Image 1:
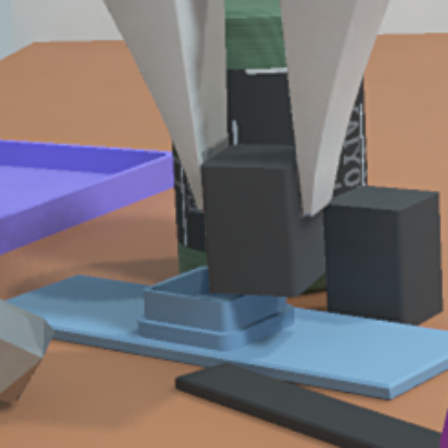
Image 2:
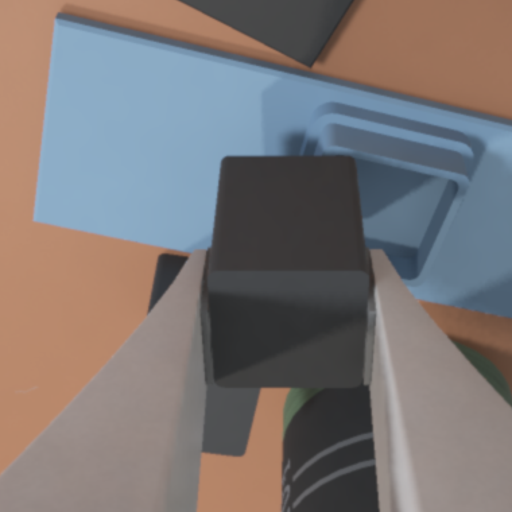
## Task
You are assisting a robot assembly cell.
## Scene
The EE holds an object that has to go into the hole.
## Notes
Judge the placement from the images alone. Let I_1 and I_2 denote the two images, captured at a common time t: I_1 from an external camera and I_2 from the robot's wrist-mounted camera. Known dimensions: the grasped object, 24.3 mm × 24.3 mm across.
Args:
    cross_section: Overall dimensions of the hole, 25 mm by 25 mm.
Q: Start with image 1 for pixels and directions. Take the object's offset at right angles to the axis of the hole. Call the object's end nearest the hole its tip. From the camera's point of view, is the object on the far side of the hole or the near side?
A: The near side
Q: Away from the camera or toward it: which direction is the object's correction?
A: Away from the camera.
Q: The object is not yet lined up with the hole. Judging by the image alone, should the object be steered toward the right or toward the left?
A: Toward the left
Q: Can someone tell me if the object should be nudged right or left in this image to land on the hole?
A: It should be nudged left.
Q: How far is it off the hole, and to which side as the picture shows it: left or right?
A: 14.1 mm to the right
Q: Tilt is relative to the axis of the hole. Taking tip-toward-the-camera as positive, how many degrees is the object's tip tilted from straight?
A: -2 degrees
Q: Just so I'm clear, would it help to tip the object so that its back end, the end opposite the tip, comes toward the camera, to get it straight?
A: No
